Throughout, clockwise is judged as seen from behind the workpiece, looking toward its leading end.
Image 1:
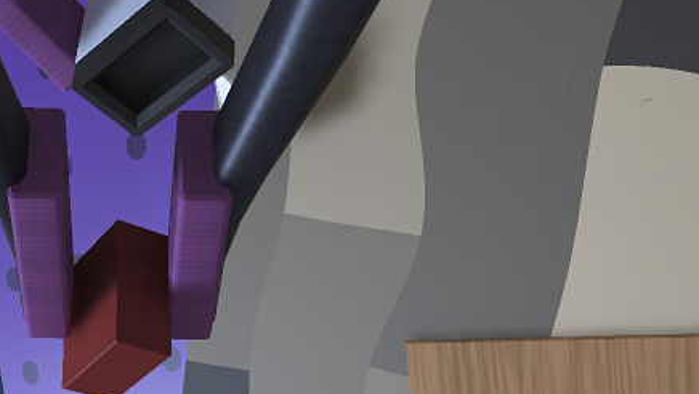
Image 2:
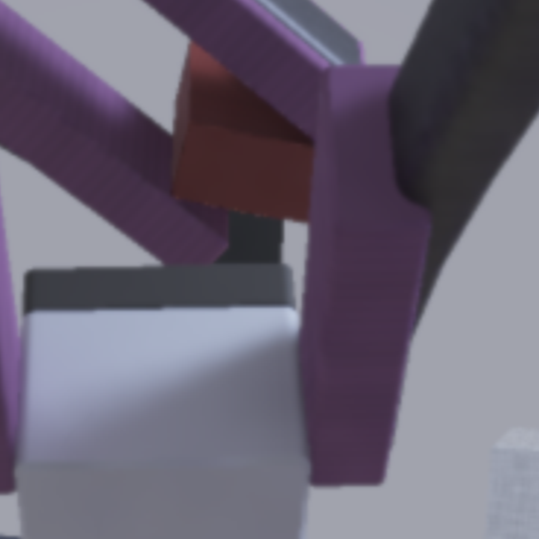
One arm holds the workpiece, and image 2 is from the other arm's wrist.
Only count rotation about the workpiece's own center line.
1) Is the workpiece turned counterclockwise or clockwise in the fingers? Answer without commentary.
Clockwise
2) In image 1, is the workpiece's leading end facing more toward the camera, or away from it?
Away
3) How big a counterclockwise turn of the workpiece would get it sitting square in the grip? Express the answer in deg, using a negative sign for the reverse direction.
+28.6
